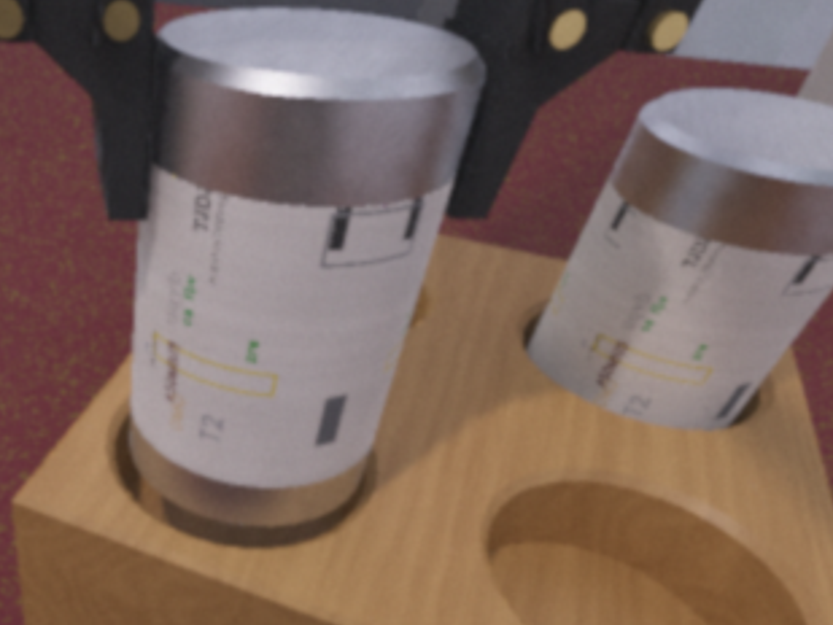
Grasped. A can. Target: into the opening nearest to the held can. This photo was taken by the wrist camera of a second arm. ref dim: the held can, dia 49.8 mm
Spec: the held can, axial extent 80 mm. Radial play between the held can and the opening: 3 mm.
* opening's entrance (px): [239, 446]
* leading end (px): [243, 452]
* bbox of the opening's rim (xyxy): [114, 371, 367, 541]
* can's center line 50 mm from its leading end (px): [281, 230]
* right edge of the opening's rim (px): [368, 468]
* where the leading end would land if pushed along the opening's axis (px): [242, 457]
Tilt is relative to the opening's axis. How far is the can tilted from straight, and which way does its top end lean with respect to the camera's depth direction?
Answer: 3 degrees, top end away from the camera
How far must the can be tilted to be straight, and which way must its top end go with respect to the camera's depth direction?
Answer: 3 degrees, top end toward the camera
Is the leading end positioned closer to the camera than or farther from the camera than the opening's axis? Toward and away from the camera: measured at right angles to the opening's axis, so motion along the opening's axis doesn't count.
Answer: closer
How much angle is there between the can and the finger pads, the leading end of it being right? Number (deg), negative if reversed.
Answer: 1
